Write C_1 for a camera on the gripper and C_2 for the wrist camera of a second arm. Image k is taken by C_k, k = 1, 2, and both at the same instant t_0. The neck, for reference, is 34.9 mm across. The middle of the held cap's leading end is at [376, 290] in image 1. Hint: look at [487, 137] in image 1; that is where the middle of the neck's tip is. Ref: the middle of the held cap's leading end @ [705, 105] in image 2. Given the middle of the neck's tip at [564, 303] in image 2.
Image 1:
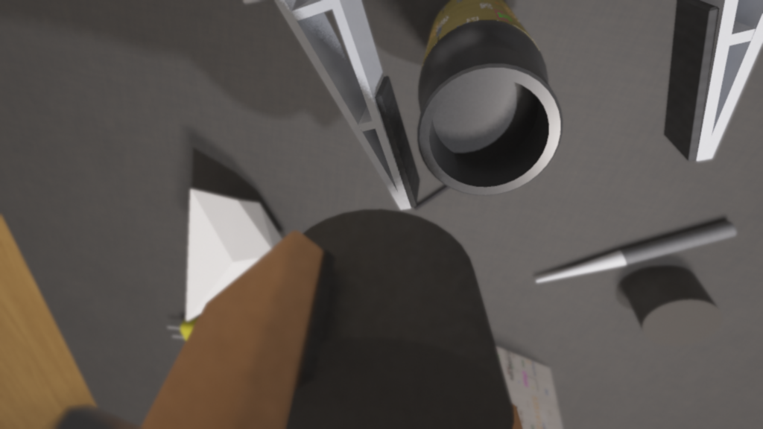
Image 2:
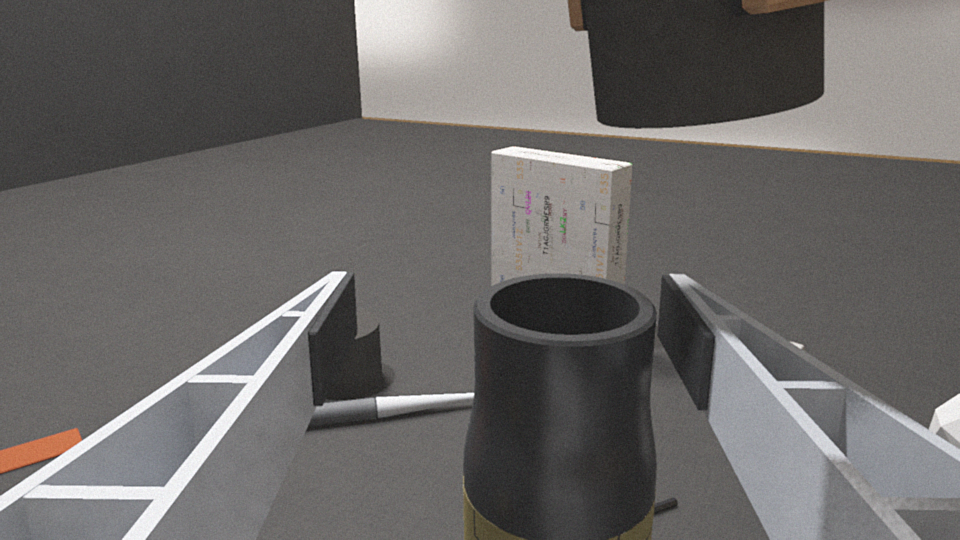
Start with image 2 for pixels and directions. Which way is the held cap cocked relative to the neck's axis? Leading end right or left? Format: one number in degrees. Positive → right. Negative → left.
9
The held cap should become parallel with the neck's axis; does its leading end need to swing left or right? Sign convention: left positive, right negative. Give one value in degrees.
9
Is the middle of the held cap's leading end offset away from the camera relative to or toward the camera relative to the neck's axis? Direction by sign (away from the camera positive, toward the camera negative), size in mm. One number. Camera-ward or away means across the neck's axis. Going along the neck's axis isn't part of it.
18.1
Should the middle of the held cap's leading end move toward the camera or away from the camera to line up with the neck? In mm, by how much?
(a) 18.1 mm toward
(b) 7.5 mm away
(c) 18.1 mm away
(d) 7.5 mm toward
a
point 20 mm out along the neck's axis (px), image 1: [493, 177]
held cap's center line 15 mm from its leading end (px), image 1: [375, 349]
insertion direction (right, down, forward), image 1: [0.15, -0.57, 0.81]
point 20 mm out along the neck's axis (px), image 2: [567, 202]
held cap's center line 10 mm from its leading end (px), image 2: [702, 52]
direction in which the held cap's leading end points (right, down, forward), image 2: [0.16, 0.93, 0.33]
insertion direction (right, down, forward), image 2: [0.01, 0.94, 0.34]
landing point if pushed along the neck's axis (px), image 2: [688, 279]
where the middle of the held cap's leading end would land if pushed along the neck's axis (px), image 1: [397, 199]
